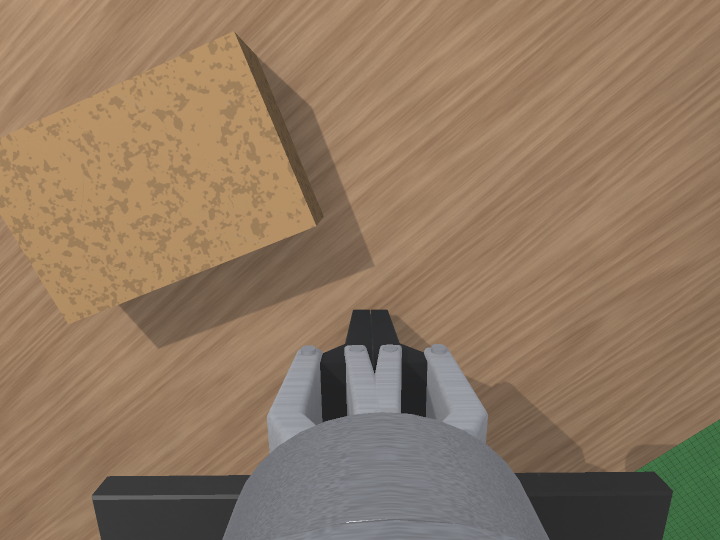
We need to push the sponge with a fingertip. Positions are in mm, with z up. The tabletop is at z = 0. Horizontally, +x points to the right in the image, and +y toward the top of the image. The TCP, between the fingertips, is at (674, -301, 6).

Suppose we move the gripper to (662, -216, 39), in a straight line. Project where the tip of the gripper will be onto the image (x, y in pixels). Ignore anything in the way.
(330, 110)

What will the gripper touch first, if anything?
Nothing
